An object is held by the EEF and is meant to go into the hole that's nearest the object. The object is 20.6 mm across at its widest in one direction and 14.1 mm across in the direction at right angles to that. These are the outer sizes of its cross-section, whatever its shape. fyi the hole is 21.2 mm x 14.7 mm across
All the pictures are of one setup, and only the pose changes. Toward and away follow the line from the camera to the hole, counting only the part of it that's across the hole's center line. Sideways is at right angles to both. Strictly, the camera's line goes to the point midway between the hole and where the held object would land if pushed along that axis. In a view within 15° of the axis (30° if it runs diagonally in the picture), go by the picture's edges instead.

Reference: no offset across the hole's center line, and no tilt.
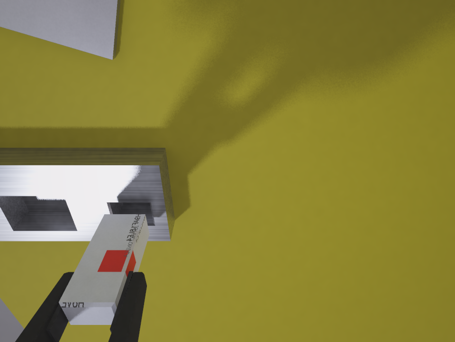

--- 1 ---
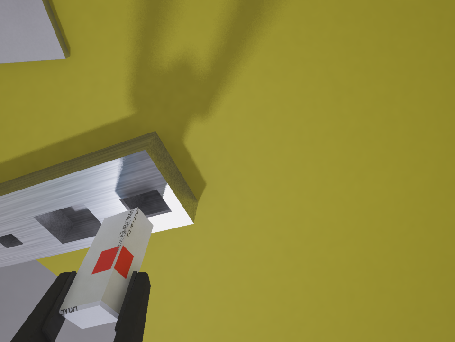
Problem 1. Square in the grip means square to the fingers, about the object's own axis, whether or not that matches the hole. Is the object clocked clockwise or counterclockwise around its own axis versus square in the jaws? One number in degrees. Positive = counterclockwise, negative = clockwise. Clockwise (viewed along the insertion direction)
24
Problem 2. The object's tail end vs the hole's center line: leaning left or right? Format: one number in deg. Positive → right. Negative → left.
2
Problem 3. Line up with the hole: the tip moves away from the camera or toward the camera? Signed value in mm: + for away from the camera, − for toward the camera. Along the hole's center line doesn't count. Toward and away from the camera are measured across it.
-5
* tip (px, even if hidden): (129, 220)

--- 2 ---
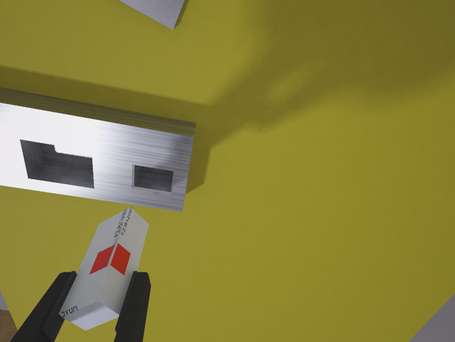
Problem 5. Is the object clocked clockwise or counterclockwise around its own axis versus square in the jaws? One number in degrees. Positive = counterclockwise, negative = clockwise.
31
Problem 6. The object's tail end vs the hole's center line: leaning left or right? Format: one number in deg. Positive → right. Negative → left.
2
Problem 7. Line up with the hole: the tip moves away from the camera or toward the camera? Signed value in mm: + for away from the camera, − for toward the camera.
-15
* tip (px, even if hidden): (125, 222)

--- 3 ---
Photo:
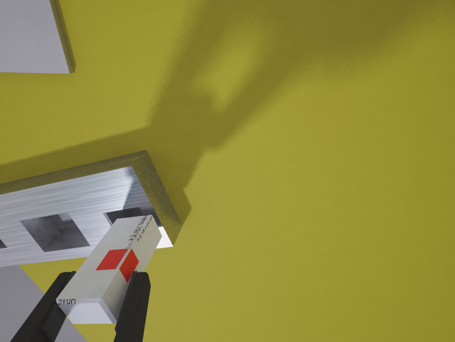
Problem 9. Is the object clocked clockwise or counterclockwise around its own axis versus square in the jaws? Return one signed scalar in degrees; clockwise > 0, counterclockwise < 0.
-15
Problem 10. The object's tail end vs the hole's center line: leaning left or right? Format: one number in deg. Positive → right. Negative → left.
0
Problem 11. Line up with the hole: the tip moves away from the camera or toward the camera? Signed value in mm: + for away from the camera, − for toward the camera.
6
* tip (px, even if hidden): (140, 226)

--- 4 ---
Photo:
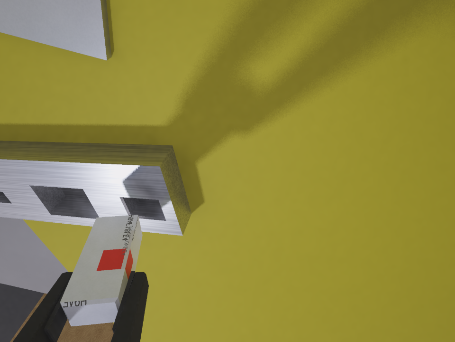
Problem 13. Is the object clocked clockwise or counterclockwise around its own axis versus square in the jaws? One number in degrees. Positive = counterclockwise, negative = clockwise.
0
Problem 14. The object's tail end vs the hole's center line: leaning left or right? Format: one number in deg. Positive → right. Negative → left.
10
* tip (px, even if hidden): (120, 225)

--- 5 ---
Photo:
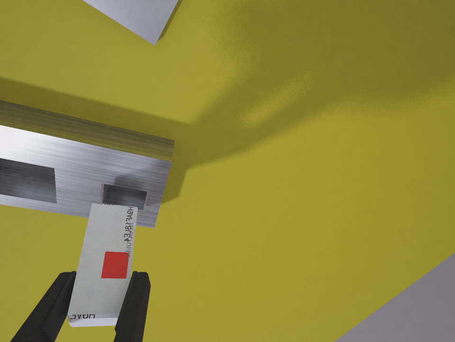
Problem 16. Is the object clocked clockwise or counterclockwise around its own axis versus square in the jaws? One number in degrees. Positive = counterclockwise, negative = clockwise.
-19
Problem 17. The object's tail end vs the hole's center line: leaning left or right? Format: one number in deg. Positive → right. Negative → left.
7
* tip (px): (114, 211)

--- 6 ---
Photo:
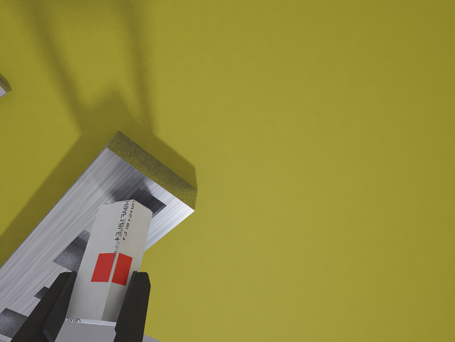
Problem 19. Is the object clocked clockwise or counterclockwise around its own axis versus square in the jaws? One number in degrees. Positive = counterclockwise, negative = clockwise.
25
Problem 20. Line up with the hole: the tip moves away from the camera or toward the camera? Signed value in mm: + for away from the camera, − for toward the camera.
3
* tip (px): (127, 206)

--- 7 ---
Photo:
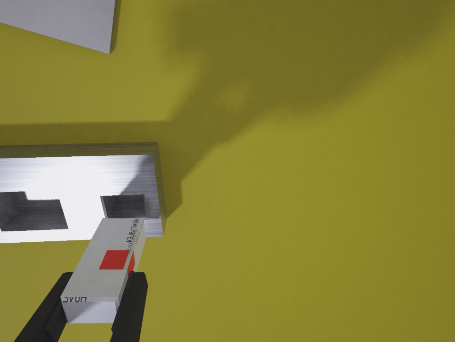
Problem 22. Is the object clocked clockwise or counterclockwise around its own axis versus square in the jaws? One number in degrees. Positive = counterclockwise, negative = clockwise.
-4
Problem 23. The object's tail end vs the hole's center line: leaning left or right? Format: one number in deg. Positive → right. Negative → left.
0
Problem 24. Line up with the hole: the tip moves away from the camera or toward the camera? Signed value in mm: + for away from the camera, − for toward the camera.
-5
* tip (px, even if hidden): (125, 228)
